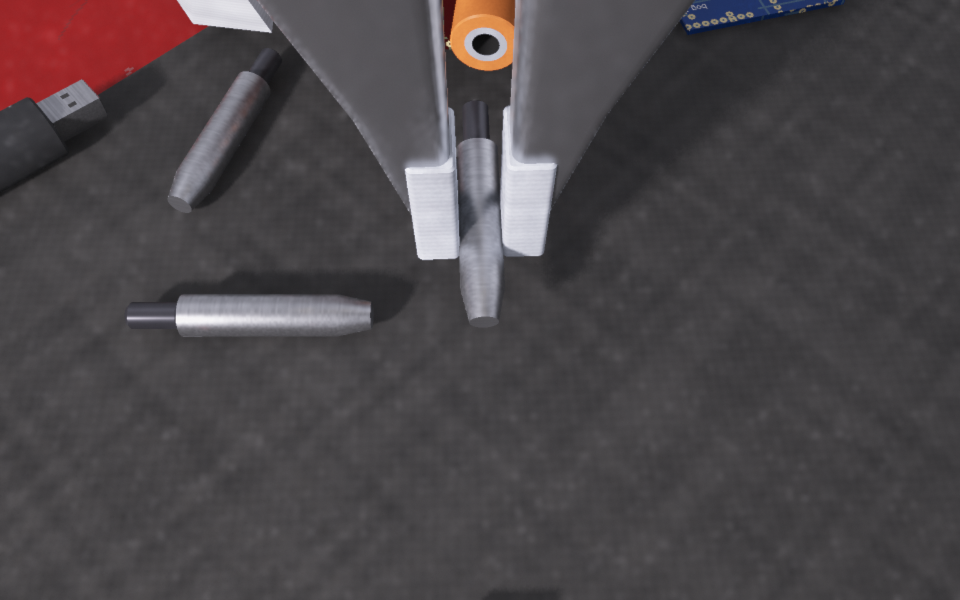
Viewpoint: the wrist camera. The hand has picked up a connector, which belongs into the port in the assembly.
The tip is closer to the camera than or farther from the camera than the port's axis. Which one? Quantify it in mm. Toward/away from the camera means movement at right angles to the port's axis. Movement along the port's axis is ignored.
4 mm farther

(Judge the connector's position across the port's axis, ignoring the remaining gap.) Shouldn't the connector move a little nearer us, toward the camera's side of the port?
Yes

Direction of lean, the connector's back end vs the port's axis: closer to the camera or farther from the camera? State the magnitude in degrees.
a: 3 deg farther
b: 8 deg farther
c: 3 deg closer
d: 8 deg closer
b

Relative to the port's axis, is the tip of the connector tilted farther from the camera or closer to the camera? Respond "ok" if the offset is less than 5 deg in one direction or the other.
closer

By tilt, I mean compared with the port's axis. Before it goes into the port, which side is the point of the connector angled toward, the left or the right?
It's angled toward the left.

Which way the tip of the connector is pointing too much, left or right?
It points too much to the left.

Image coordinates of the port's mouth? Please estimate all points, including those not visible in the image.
(485, 44)

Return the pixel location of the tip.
(475, 105)

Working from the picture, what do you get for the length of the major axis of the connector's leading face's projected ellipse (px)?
18

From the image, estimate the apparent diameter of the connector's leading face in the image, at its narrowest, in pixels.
11

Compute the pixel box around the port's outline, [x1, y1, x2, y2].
[471, 33, 499, 55]

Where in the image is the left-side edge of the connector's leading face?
(466, 104)

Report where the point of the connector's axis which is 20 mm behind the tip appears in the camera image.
(478, 187)

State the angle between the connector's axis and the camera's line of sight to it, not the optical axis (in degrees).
54

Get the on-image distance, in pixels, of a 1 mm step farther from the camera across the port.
3.6

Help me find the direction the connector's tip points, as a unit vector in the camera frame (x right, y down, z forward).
[-0.04, -0.92, 0.40]

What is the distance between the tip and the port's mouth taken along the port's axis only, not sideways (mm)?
14

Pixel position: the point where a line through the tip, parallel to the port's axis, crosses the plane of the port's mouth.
(481, 58)

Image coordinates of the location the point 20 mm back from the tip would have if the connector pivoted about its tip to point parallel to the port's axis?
(465, 179)
